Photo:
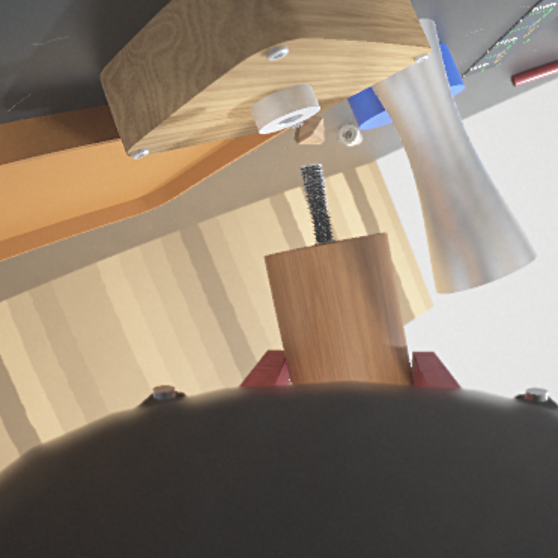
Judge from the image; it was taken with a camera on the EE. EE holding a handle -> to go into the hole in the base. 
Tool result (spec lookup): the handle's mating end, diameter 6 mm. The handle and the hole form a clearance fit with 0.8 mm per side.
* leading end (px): (310,165)
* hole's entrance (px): (289,120)
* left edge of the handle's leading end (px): (299,167)
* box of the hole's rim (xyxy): [276, 114, 302, 126]
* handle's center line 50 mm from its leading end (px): (347,355)
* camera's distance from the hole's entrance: 15.6 cm
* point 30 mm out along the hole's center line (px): (331,222)
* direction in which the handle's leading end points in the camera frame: [-0.19, -0.98, -0.09]
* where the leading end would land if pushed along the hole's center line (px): (289,114)
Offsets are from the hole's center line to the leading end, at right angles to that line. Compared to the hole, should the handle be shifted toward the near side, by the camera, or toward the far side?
Toward the far side, 7.2 mm.
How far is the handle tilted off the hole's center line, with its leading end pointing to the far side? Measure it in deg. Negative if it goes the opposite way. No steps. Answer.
1
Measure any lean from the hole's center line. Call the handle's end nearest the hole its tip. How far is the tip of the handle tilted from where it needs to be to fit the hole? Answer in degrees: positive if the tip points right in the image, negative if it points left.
+11°
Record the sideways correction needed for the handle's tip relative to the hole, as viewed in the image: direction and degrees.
Left, 11°
